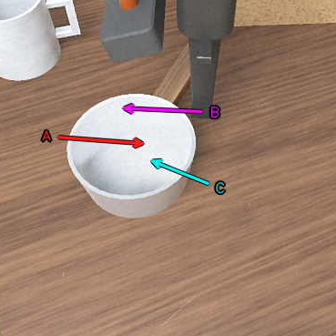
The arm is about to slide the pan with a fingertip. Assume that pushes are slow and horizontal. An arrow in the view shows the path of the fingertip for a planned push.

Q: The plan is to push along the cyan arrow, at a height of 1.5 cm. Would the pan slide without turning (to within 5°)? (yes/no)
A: yes
